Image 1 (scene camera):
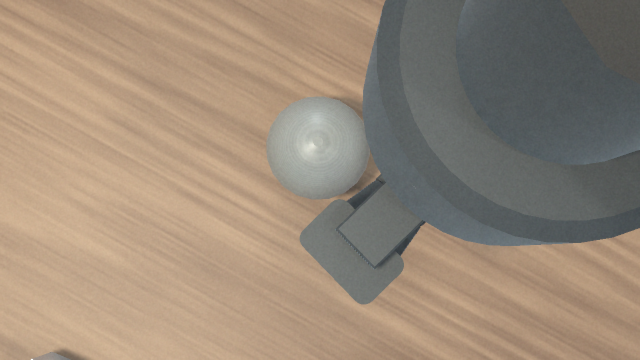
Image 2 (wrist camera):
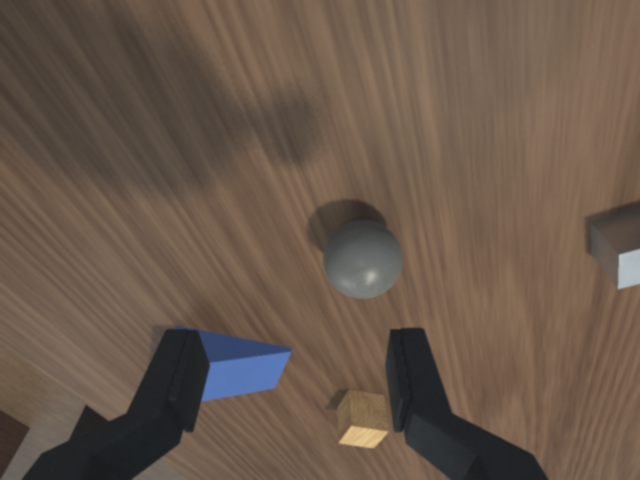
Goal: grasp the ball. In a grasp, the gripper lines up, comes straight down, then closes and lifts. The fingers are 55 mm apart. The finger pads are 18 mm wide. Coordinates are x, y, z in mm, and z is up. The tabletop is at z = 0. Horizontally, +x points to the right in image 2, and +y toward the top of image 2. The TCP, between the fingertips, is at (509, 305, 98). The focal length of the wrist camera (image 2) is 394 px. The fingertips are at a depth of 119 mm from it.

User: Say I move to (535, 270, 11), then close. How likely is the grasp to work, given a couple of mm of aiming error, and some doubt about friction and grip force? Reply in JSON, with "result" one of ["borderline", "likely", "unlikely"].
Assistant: {"result": "likely"}
